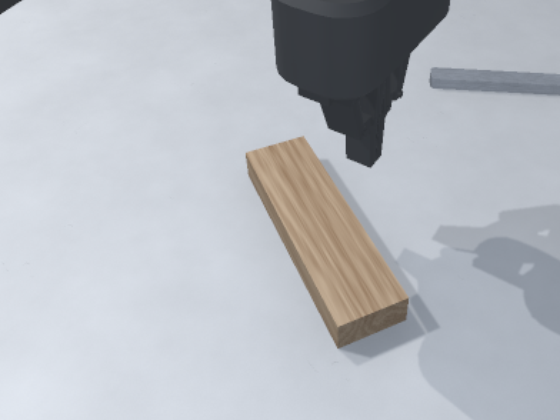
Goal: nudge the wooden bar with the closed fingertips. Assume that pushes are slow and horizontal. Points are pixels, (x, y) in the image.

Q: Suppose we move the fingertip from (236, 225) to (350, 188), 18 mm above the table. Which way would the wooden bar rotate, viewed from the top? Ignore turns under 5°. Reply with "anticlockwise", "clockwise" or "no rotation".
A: clockwise

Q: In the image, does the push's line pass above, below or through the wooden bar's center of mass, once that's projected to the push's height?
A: Above it

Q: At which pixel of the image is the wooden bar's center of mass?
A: (318, 228)
